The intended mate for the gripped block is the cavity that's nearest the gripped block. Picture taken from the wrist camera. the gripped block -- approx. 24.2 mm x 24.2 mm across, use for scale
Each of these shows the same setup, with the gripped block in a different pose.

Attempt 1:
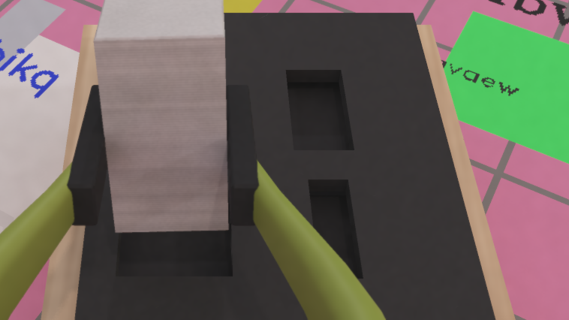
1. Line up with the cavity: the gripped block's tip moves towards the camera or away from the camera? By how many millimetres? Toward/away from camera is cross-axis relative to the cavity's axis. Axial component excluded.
Away, 2.1 mm
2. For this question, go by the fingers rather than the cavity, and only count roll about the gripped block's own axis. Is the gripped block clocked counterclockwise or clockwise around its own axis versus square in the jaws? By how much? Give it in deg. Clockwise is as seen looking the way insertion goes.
Clockwise, 0.3 degrees
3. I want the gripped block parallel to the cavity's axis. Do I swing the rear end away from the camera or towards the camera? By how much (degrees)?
Towards, 16.5 degrees
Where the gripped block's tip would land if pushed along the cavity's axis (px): [175, 233]
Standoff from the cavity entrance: 15.0 mm

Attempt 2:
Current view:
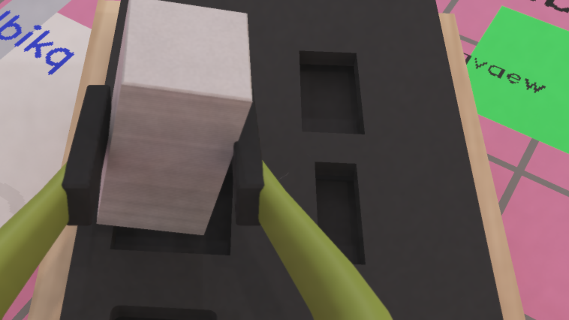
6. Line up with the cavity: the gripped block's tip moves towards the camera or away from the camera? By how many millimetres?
Towards, 2.2 mm
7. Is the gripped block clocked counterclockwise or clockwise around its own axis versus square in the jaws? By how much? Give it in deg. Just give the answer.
0.0 degrees
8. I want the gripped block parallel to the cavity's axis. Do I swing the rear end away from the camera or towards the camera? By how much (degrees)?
Away, 1.1 degrees
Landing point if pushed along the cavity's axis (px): [153, 196]
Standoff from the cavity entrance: 3.9 mm

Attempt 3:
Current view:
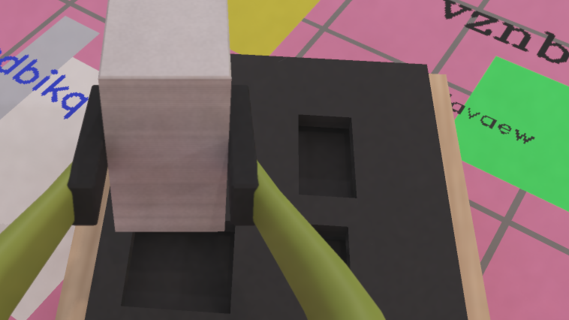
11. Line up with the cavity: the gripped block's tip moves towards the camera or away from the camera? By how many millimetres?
Towards, 1.7 mm
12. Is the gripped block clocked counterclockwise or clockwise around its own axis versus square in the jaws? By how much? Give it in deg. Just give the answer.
Counterclockwise, 0.4 degrees
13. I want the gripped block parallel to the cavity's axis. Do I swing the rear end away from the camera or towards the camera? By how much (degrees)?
Towards, 3.5 degrees
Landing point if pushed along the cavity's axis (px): [174, 256]
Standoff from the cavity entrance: 28.9 mm

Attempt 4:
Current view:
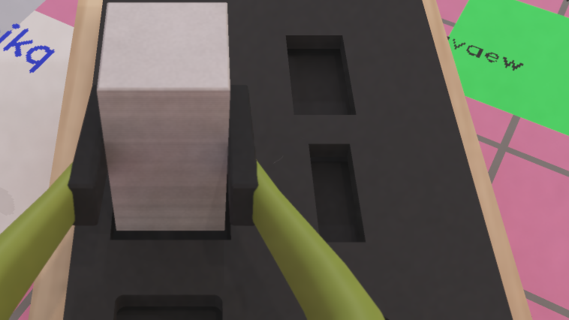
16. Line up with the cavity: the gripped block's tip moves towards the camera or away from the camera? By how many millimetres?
0.0 mm
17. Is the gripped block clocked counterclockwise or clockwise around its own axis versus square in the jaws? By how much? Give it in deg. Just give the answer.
0.0 degrees
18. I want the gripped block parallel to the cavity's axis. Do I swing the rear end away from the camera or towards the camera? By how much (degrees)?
0.0 degrees
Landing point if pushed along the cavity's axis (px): [171, 190]
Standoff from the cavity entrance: 1.2 mm

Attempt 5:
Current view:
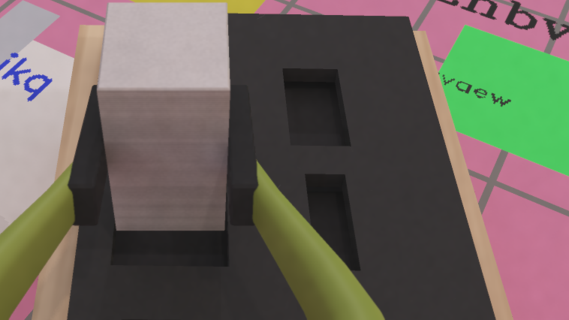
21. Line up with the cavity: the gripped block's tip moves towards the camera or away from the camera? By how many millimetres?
Towards, 2.1 mm
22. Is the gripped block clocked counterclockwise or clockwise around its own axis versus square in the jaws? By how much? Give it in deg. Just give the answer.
0.0 degrees
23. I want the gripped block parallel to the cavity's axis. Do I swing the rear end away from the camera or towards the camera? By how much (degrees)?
Away, 2.3 degrees
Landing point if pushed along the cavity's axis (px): [171, 210]
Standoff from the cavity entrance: 8.8 mm

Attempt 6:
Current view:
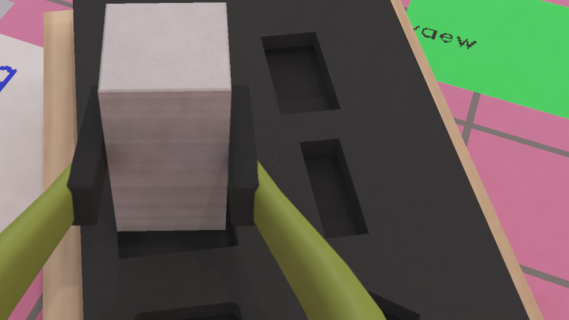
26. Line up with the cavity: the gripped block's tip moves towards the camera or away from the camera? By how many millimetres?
Towards, 2.0 mm
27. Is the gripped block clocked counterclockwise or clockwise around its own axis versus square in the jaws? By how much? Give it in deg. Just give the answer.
Counterclockwise, 1.0 degrees
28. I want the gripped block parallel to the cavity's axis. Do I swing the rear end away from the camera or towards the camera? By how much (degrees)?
0.0 degrees
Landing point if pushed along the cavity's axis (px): [172, 195]
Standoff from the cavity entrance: 3.4 mm

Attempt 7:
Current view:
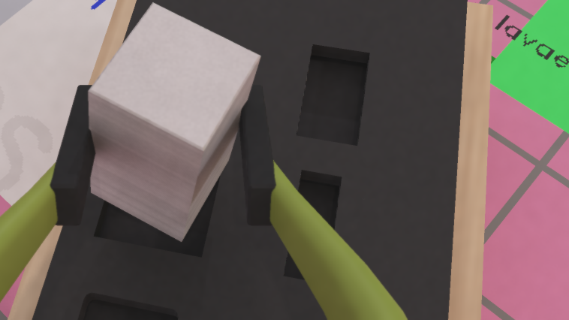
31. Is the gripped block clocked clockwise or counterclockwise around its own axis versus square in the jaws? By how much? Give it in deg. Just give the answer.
Clockwise, 27.8 degrees
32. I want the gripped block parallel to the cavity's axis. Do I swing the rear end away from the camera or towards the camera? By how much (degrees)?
Away, 2.6 degrees
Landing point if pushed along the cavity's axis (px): [164, 196]
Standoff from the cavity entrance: 10.9 mm

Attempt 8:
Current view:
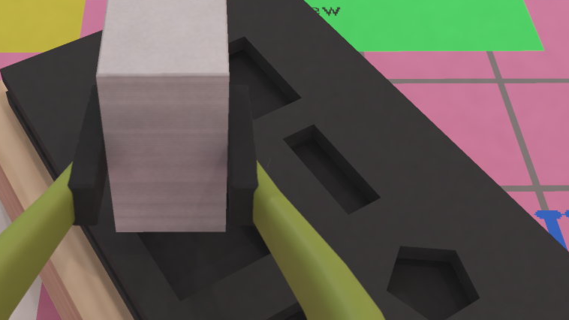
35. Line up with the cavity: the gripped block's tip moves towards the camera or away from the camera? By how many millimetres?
Towards, 3.2 mm
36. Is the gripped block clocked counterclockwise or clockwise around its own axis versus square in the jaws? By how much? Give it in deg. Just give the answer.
0.0 degrees
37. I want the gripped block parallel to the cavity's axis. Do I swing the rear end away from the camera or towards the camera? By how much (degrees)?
Towards, 3.8 degrees
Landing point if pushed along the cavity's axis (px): [173, 221]
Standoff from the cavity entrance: 12.5 mm
